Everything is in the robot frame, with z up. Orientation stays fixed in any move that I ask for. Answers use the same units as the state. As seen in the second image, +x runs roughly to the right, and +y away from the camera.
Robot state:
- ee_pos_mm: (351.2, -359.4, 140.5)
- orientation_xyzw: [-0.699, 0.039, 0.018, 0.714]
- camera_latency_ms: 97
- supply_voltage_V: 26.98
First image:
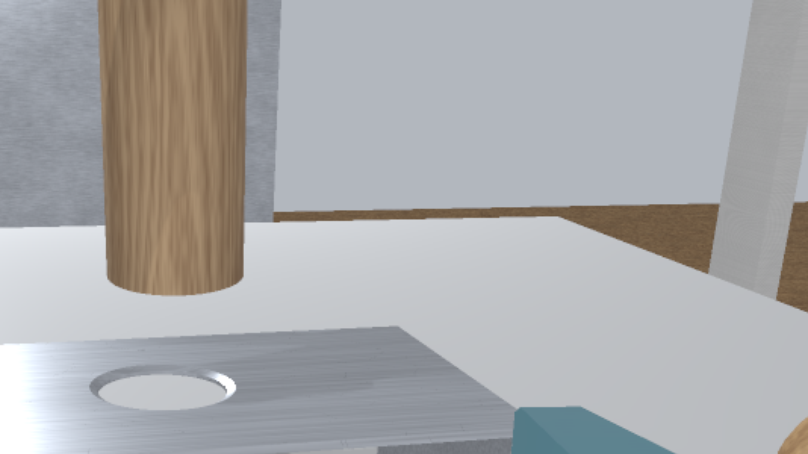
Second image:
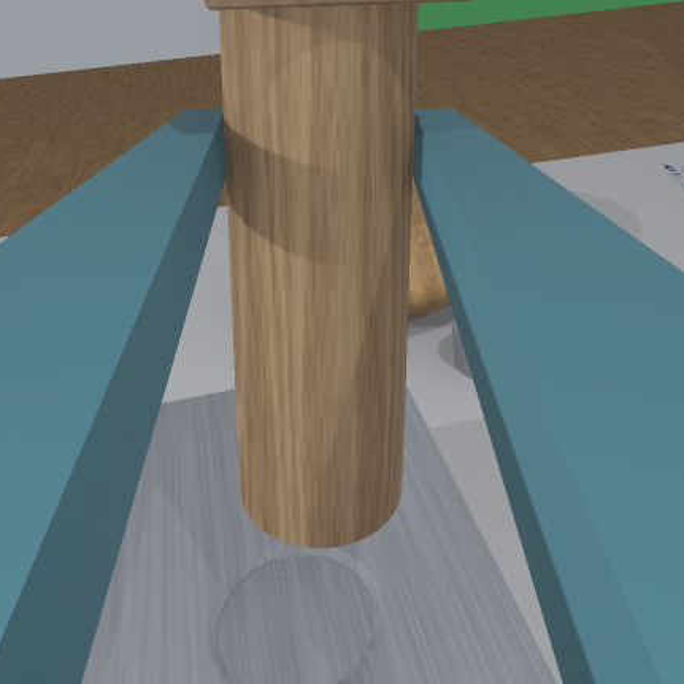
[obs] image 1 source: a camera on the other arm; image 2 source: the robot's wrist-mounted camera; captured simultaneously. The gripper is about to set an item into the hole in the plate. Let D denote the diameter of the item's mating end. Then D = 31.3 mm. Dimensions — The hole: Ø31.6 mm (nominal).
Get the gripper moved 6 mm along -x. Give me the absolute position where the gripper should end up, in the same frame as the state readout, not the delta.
(345.2, -359.4, 140.5)
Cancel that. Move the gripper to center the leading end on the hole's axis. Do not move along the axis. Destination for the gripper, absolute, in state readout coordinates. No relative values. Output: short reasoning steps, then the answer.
Now at (351.2, -359.4, 140.5)
Move by (-7.7, -2.5, 0.0)
x: 351.2 - 7.7 = 343.5
y: -359.4 - 2.5 = -361.9
z: 140.5 + 0.0 = 140.5
Final answer: (343.5, -361.9, 140.5)
